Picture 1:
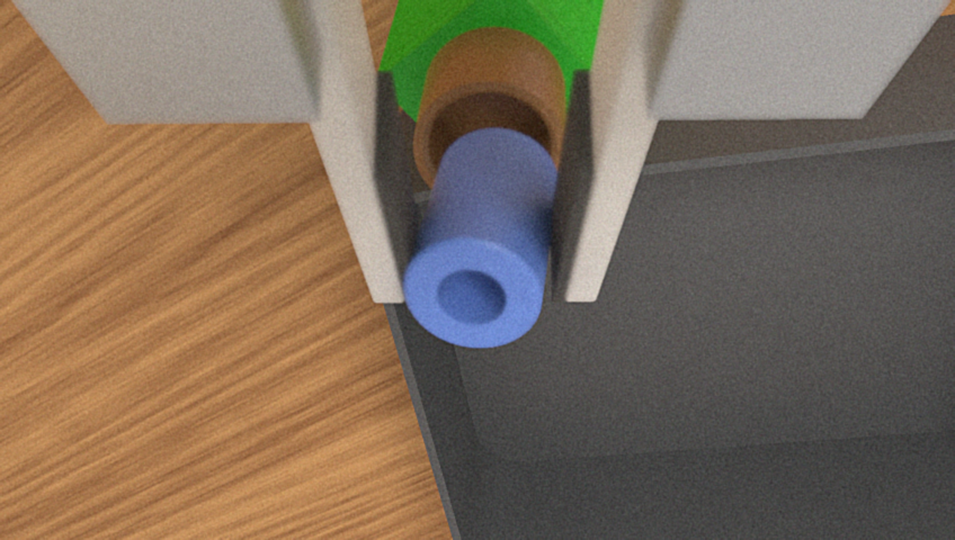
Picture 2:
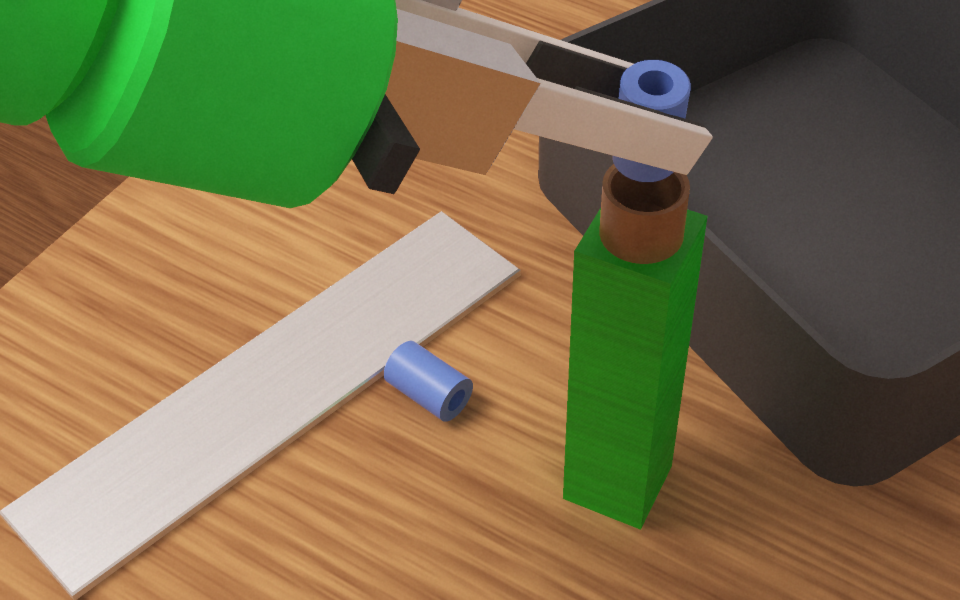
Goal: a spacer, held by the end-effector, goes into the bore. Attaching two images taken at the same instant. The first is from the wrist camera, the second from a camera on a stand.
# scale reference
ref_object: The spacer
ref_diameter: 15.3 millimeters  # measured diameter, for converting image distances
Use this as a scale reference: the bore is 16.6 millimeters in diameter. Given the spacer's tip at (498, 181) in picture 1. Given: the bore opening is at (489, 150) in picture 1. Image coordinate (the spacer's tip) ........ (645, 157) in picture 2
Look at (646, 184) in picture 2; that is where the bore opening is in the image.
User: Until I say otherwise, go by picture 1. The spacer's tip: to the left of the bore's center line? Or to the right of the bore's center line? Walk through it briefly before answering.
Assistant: Tip at (498, 181), bore at (489, 150)
Gap along the axis ≈ 7.5 mm
Pushed straight in, it lands at (500, 150)
Its miss has a component of 11.1 px to the right
Scale that way ≈ 7.52 px/mm
Offset = 11.1 / 7.52 = 1.5 mm
Answer: right
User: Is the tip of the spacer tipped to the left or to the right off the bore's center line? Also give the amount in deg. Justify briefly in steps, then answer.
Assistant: Tip at (498, 181)
20 mm back along its center line: (476, 276)
If it were straight, that would be at (490, 278)
The difference has a component of 14.4 px to the left
At about 8.92 px/mm, that's 14.4 / 8.92 = 1.6 mm
Its rear end leans asin(1.6 / 20) = 5° that way, so its tip points to the right
Answer: right, 5°
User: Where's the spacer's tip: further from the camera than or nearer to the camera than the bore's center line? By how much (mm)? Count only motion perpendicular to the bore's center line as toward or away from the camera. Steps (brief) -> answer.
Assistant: Picture 1: tip at (498, 181), bore at (489, 150)
Picture 2: tip at (645, 157), bore at (646, 184)
Let g be the gap along the axis, d the offset away from picture 1's camera, and s the offset to the right in picture 1
s ≈ 1.5 mm
In picture 1 it looks 3.8 mm out along the axis: 0.52 g + 0.85 d - 0.01 s = 3.8
In picture 2 it looks -0.8 mm across the axis (right is positive): 0.89 d - 0.46 s = -0.8
Solving: g = 7.5 mm, d = -0.1 mm
Answer: nearer, 0.1 mm
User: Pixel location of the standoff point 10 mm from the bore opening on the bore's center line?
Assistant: (485, 192)
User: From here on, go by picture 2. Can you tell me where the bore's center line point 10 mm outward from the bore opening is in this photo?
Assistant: (649, 153)
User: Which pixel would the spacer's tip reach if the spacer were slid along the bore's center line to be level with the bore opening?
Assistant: (643, 180)
